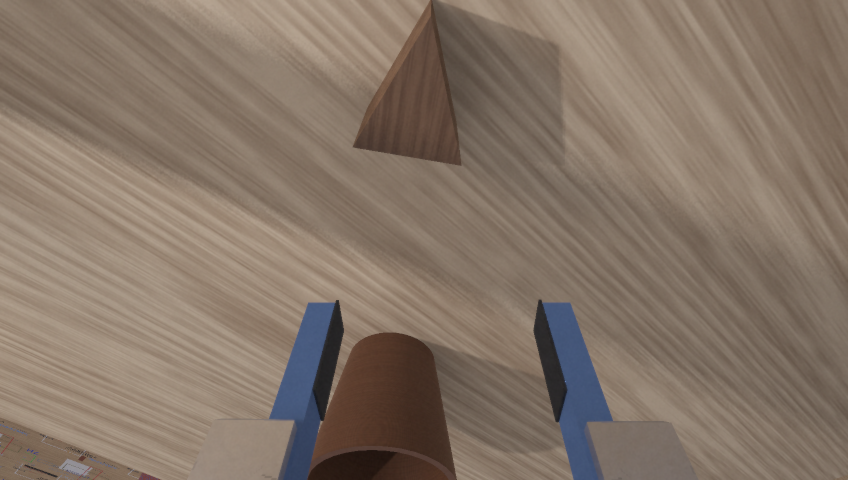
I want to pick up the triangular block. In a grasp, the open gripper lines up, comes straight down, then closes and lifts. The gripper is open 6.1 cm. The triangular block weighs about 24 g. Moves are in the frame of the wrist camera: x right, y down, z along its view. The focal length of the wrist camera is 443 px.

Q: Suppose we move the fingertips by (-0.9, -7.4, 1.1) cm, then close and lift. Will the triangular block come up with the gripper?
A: Yes

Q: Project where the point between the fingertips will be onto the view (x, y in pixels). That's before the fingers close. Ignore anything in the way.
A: (410, 92)

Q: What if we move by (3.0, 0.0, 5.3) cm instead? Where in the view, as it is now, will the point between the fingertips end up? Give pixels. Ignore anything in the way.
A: (502, 294)

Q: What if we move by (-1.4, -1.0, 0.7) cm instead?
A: (395, 280)

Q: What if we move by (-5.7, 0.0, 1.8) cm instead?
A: (275, 306)

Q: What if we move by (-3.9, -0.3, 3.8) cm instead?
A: (338, 291)

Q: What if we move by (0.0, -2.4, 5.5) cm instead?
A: (434, 240)

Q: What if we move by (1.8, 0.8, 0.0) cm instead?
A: (494, 341)

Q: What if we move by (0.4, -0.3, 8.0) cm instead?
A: (440, 282)
